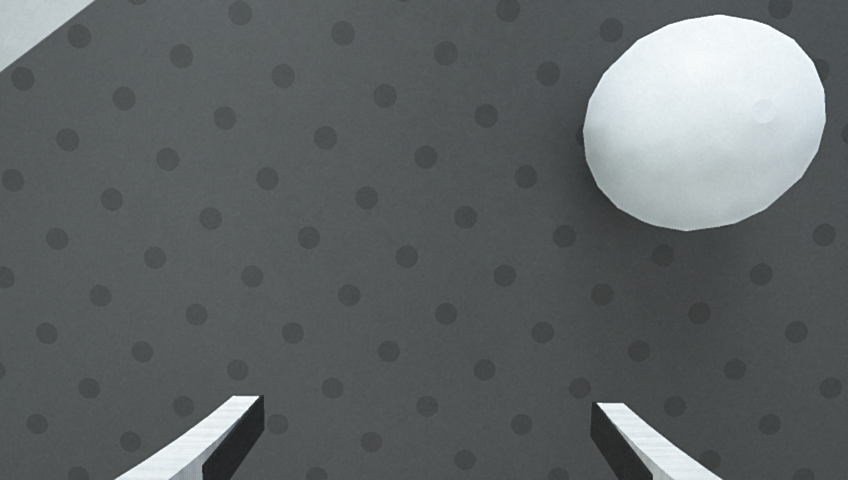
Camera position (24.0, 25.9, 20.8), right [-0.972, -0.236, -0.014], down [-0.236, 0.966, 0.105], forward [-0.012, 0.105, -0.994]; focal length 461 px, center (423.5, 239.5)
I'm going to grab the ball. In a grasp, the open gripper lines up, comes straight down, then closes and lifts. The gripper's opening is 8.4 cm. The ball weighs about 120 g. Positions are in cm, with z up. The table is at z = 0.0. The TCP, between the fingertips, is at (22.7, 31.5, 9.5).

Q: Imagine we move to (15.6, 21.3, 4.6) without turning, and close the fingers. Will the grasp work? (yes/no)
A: yes

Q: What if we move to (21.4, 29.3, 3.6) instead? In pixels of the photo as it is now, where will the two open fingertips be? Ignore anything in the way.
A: (364, 292) and (585, 296)

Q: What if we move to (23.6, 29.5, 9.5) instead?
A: (245, 331) and (577, 337)

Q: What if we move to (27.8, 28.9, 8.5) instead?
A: (110, 263) and (419, 268)

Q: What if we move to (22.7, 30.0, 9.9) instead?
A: (269, 366) and (613, 372)

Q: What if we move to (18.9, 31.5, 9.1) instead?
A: (405, 437) and (721, 443)
